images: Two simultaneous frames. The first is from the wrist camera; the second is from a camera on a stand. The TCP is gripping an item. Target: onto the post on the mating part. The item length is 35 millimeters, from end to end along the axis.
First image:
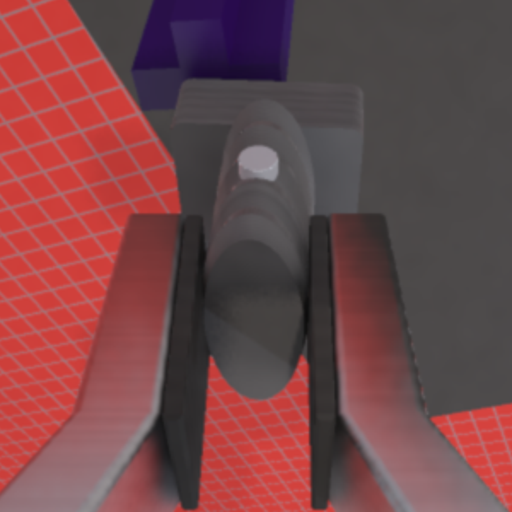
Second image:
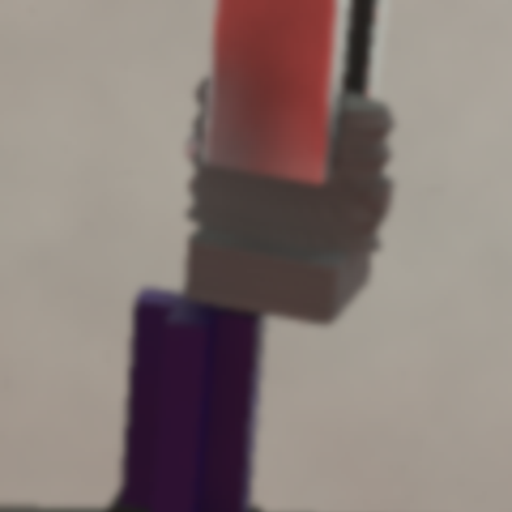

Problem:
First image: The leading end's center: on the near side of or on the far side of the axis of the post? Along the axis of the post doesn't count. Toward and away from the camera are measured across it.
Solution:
far side
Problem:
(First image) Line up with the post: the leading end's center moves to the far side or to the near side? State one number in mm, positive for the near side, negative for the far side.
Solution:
8.9
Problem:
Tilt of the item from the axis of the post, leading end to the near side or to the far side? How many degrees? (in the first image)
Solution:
0°
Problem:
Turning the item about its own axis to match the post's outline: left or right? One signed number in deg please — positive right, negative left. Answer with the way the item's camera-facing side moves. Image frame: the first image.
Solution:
-5
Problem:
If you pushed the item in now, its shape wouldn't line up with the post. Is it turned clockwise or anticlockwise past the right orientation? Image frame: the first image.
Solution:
It's turned clockwise past it.
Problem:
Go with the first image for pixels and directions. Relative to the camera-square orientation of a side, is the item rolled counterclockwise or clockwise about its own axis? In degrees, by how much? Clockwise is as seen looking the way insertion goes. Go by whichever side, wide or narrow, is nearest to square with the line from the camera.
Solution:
5° counterclockwise
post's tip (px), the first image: (208, 87)
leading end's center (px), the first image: (272, 152)
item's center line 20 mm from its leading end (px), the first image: (262, 245)
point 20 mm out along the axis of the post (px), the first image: (190, 178)
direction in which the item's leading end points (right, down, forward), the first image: [0.06, -0.75, 0.66]
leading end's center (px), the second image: (277, 289)
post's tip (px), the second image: (201, 302)
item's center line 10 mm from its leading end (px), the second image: (282, 233)
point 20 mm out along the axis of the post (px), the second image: (210, 189)
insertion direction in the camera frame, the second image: [-0.09, 0.94, 0.34]
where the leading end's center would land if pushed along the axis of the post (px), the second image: (277, 296)
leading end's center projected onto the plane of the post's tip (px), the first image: (273, 147)
